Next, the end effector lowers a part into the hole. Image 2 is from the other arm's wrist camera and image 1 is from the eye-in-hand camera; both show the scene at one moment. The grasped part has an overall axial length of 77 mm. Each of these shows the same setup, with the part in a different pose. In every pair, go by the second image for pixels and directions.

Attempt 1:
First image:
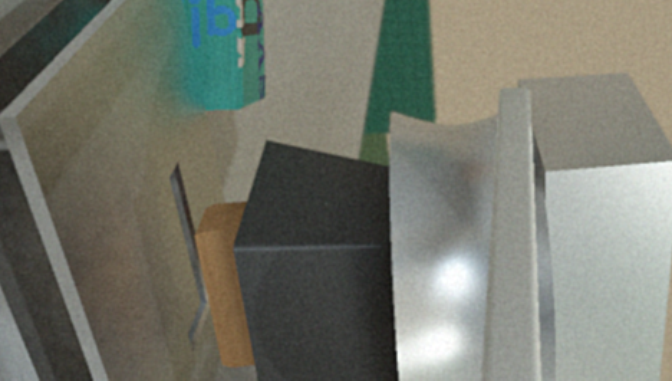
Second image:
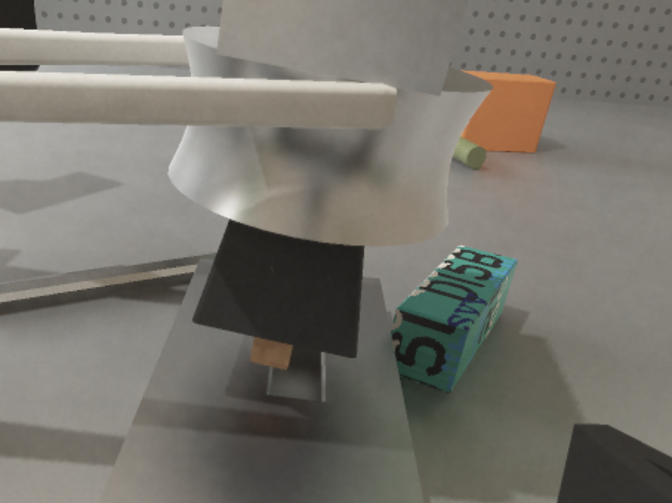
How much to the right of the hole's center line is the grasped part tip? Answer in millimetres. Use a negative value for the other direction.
-5.3
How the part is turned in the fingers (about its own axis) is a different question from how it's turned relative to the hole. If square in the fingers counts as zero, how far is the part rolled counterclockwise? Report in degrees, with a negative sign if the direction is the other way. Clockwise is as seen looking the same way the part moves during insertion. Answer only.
-4
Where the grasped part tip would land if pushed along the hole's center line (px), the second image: (274, 358)

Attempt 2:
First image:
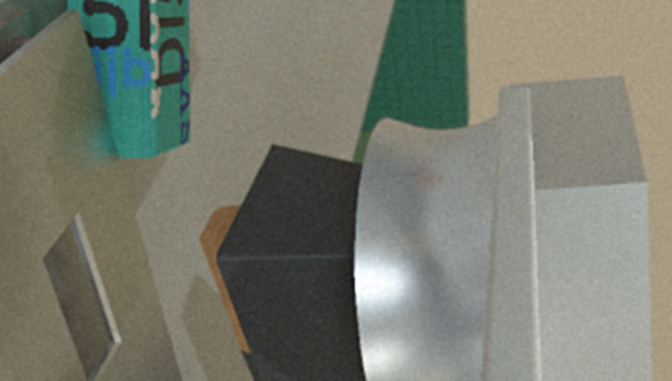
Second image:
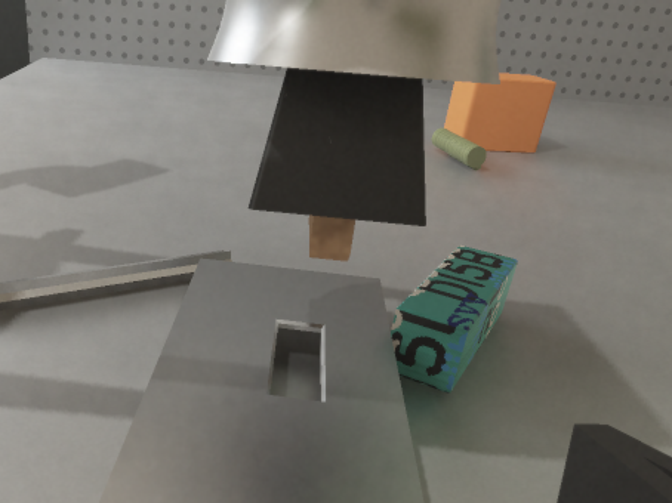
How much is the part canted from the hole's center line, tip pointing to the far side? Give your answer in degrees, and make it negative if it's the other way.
-6
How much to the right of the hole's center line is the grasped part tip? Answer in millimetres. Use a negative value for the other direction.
2.3
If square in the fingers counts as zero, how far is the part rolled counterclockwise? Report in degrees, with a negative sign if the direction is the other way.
0
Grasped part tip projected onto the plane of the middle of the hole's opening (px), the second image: (309, 350)

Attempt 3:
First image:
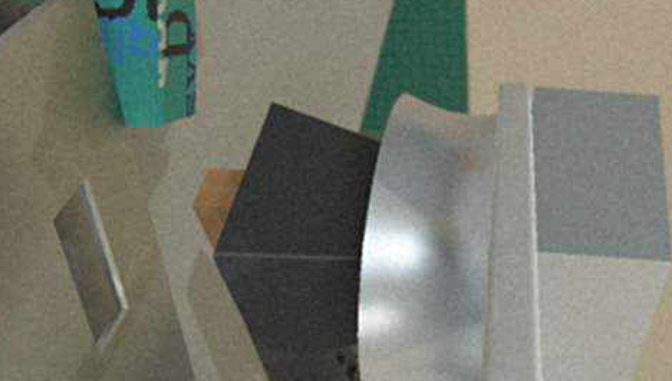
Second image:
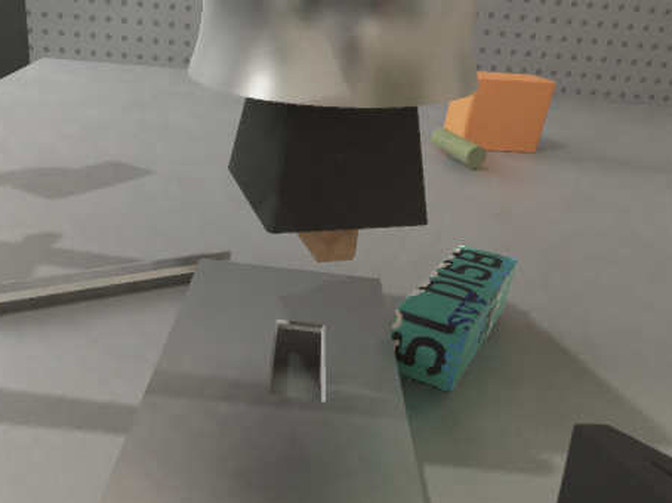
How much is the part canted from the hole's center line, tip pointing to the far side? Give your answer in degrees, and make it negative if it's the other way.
2
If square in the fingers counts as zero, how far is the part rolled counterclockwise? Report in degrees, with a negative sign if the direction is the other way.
17
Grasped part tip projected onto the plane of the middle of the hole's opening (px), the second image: (299, 336)

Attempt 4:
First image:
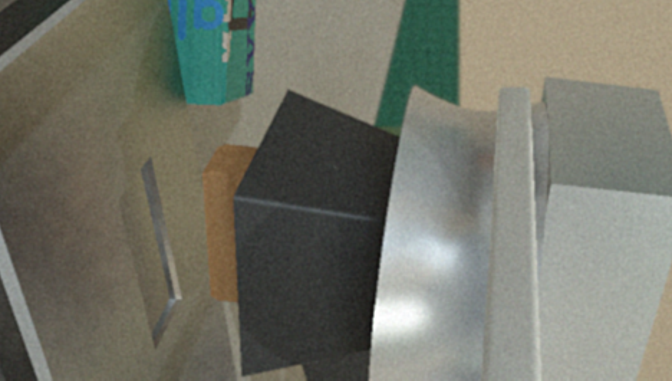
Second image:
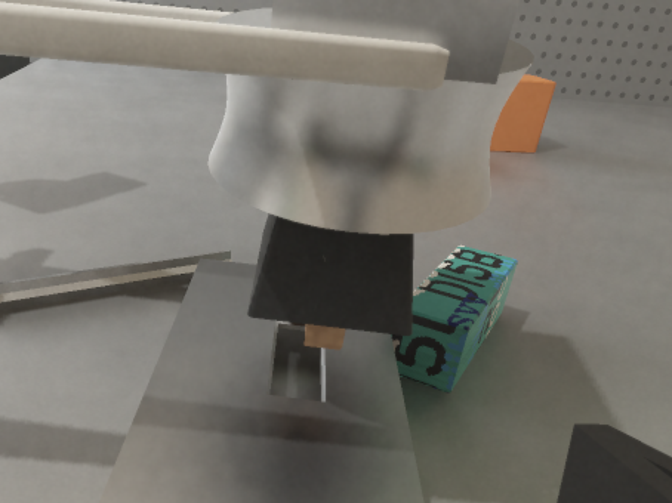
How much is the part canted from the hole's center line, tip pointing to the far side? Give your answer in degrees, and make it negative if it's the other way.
5
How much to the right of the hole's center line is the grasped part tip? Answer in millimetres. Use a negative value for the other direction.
3.9
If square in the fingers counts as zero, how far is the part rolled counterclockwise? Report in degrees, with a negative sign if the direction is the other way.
0
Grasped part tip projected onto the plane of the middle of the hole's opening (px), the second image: (316, 350)

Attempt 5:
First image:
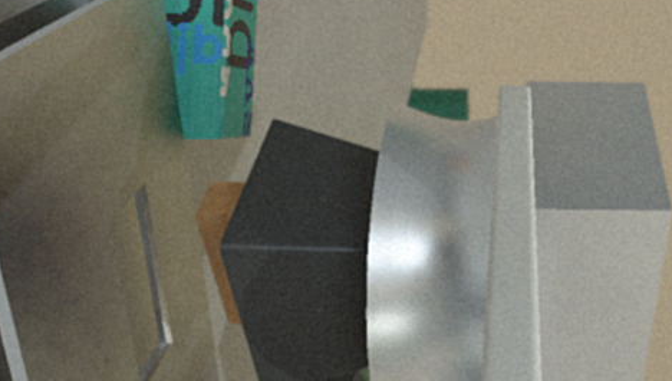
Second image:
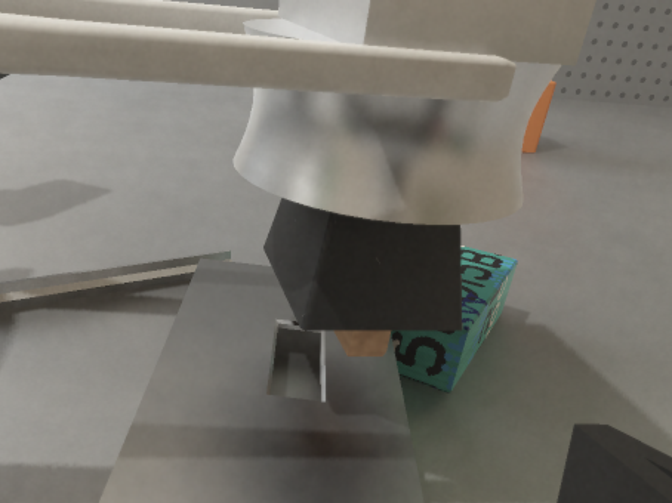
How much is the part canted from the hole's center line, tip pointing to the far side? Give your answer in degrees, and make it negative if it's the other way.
0
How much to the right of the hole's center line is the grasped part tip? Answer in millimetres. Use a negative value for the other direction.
8.9
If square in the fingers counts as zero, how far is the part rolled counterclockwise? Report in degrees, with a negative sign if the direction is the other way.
6
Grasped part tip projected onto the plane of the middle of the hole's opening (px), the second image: (338, 360)
